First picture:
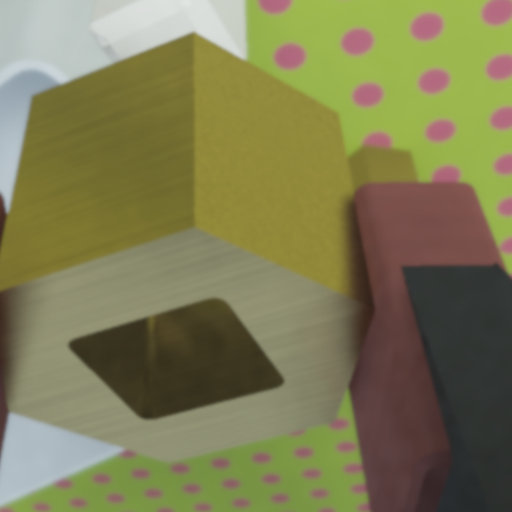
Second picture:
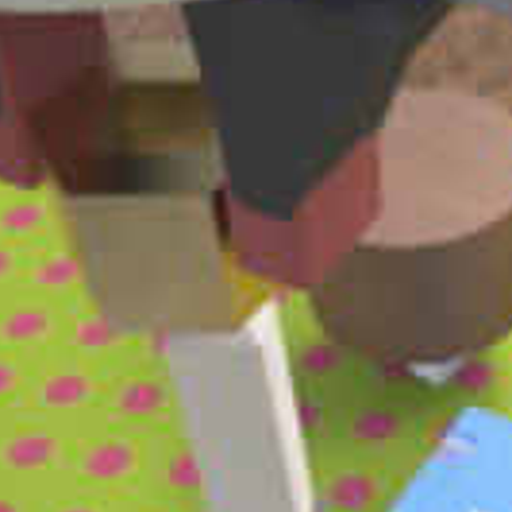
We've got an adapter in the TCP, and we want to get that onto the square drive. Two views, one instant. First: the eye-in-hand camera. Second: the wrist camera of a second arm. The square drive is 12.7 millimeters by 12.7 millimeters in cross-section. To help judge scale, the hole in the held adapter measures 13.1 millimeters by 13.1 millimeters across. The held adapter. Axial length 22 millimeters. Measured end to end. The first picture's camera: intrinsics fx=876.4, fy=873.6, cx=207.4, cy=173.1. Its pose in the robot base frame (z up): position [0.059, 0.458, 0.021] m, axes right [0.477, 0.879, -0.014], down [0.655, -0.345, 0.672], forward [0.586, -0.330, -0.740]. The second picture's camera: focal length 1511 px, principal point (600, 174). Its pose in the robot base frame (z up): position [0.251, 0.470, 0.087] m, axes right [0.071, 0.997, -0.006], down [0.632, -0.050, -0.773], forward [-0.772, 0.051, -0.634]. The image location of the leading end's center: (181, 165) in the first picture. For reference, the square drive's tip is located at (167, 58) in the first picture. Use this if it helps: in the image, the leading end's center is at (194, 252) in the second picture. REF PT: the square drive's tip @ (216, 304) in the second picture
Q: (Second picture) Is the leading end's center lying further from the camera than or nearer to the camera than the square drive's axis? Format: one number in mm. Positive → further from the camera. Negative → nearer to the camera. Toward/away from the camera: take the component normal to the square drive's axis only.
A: -3.8
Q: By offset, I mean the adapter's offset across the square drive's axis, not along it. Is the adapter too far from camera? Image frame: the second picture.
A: No
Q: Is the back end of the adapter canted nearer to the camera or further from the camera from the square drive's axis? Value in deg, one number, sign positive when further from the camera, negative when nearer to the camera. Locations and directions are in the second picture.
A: -3
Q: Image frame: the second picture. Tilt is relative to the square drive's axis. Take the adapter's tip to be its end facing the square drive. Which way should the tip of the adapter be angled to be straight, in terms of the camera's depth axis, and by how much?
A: Toward the camera, 3°
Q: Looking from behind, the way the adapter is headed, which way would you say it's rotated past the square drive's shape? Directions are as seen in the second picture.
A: Clockwise.
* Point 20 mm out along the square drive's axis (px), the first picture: (156, 190)
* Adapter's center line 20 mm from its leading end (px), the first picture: (179, 339)
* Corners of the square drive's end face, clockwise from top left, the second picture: (182, 279), (260, 275), (251, 330), (170, 334)
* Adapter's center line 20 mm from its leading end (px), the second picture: (165, 130)
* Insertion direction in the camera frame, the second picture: [0.01, 0.77, 0.63]
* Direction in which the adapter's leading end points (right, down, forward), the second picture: [-0.01, 0.74, 0.67]
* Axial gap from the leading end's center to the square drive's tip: 12.8 mm
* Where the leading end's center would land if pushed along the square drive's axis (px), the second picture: (211, 325)
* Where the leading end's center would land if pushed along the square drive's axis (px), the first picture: (185, 85)
